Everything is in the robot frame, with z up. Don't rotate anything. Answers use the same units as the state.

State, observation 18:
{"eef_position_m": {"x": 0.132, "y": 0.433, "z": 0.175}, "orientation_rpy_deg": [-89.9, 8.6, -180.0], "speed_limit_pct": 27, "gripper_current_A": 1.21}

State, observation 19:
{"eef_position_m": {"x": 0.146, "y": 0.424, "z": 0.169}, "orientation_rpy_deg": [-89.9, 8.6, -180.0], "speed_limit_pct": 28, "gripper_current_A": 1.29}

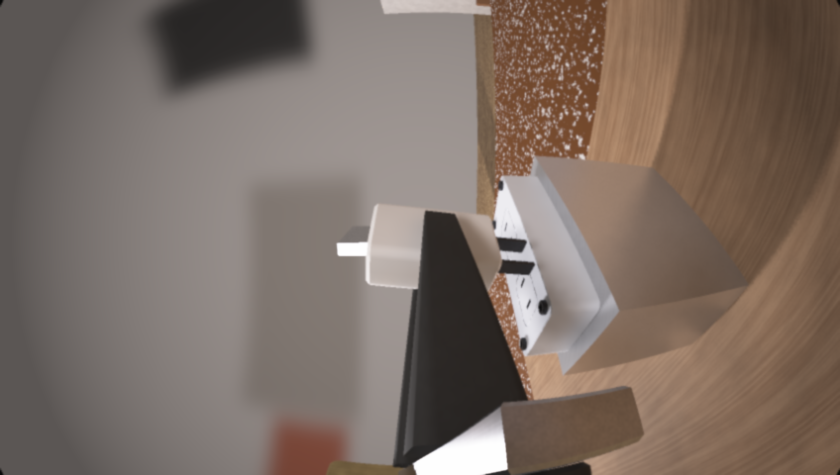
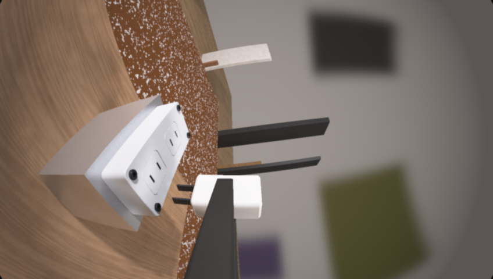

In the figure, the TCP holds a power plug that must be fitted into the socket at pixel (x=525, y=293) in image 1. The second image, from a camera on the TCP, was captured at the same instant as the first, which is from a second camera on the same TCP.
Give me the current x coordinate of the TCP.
0.146
